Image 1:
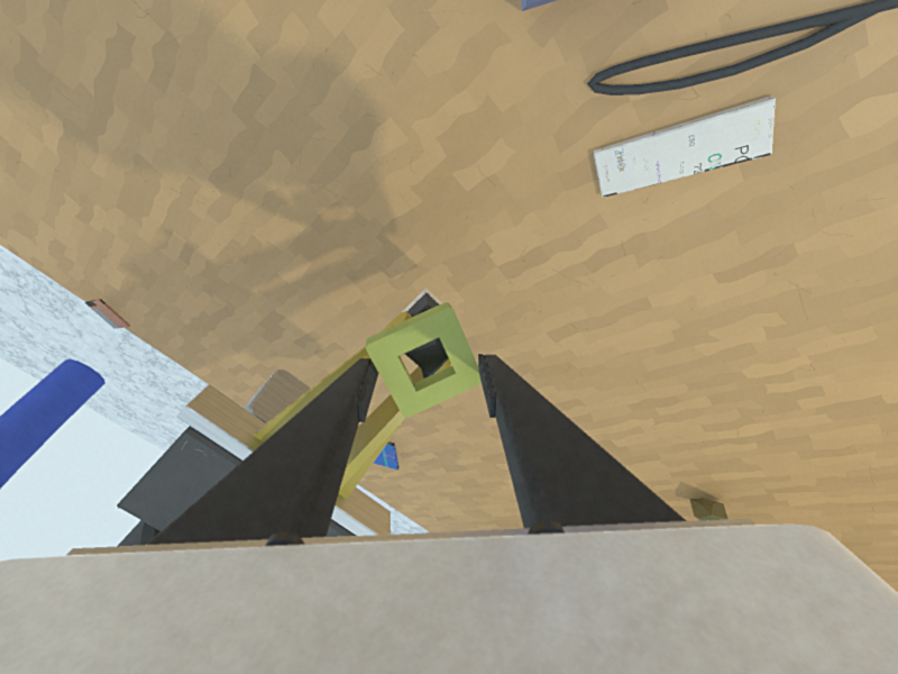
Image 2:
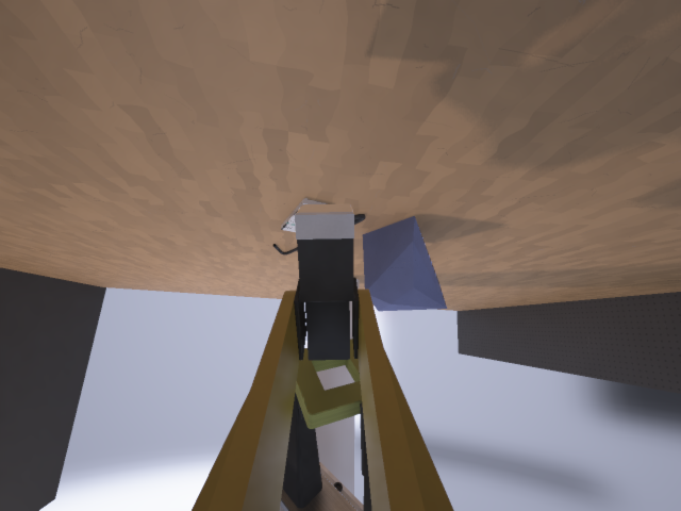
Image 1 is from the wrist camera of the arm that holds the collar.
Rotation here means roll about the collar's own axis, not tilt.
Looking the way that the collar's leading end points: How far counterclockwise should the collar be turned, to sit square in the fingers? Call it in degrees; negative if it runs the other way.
-21
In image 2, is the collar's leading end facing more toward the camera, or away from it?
Toward
